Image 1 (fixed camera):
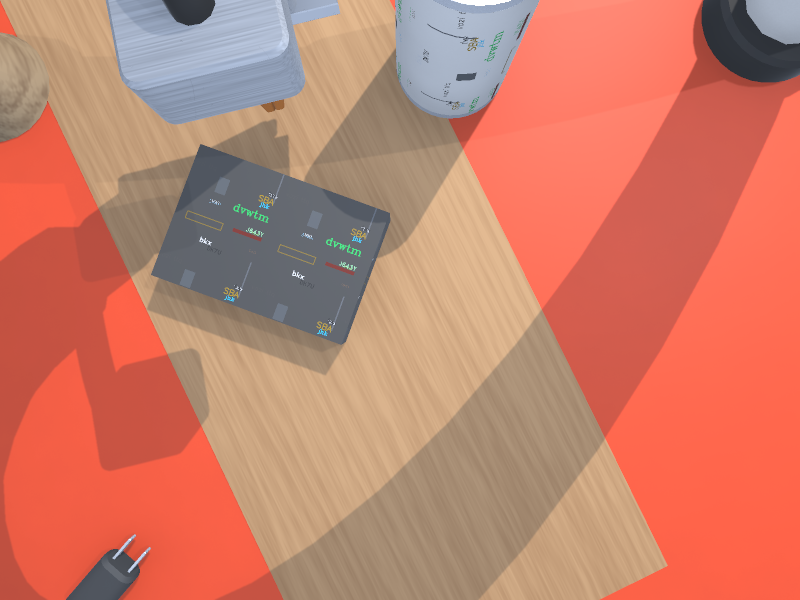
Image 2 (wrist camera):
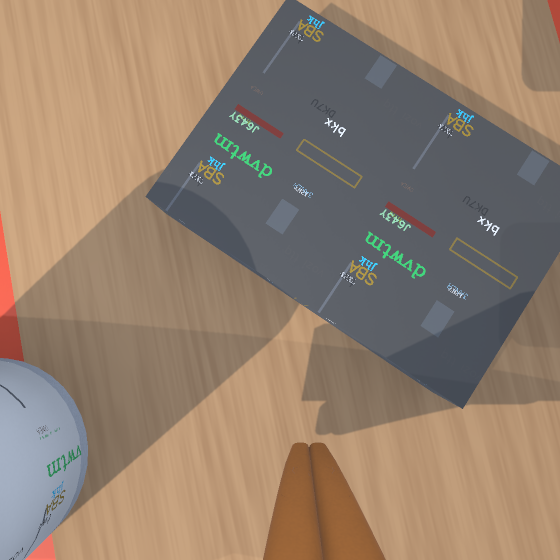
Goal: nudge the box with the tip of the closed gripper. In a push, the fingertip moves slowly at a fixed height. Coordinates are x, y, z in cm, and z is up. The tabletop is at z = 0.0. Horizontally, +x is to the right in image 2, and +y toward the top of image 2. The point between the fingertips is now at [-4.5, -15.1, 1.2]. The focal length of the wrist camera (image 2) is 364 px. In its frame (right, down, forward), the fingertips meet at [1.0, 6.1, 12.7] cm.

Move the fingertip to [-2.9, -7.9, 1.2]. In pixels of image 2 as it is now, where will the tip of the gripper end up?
[351, 250]

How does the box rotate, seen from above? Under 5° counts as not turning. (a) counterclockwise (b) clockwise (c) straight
c

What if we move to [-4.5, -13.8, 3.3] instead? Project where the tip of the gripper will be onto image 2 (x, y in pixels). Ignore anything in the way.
[313, 435]

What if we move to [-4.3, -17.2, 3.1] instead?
[320, 555]

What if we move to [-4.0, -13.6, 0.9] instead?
[319, 408]

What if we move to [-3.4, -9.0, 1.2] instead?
[337, 279]
